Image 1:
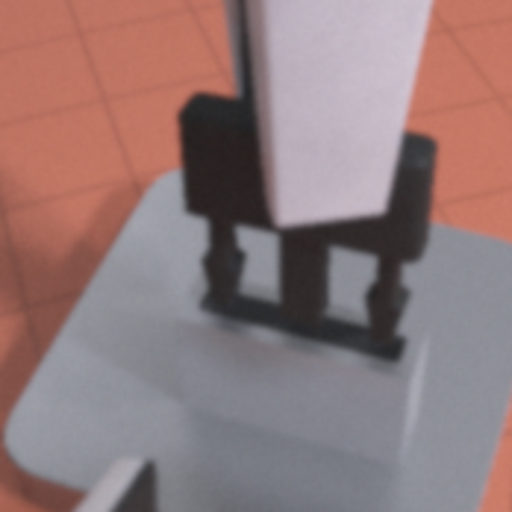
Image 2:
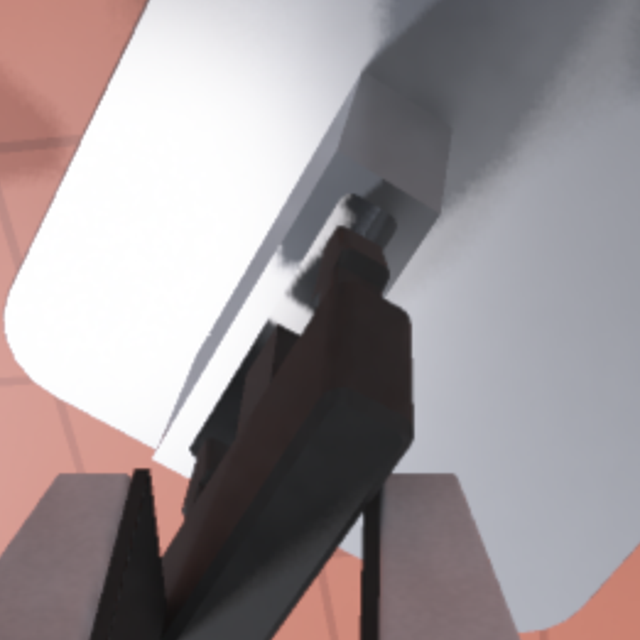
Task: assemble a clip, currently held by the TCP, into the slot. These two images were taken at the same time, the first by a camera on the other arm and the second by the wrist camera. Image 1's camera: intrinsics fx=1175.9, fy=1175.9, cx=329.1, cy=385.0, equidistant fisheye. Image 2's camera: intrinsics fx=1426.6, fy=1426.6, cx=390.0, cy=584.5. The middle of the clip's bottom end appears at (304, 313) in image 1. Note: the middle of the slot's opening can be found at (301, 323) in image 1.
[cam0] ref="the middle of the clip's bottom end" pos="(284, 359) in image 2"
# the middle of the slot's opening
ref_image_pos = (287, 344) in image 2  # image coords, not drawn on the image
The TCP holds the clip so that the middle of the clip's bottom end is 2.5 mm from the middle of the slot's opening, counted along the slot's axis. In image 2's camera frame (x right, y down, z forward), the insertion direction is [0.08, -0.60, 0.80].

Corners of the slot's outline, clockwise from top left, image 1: (209, 284), (409, 337), (399, 364), (195, 310)
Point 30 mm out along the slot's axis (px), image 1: (303, 200)
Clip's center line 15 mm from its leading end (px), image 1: (304, 248)
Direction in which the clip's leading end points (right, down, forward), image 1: [-0.02, 0.68, 0.74]
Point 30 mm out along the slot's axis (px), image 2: (242, 491)
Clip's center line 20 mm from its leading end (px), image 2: (272, 457)
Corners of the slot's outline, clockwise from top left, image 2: (347, 188), (402, 222), (234, 479), (185, 452)
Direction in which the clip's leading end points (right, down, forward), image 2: [0.00, -0.61, 0.79]
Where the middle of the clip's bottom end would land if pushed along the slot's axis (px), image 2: (288, 348)
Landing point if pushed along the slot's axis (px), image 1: (304, 322)
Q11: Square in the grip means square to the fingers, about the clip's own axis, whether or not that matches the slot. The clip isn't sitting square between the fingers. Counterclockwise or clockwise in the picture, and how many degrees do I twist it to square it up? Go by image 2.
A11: Counterclockwise, 31°
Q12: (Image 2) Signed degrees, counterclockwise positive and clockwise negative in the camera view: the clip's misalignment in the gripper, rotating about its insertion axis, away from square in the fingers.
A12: -31°
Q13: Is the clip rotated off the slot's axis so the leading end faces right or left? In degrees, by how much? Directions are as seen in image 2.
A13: 5° left
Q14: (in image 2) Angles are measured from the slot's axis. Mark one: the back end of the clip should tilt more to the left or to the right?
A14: left
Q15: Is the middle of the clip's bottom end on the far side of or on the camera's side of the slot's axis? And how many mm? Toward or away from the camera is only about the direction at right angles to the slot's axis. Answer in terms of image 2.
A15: 0.4 mm to the far side
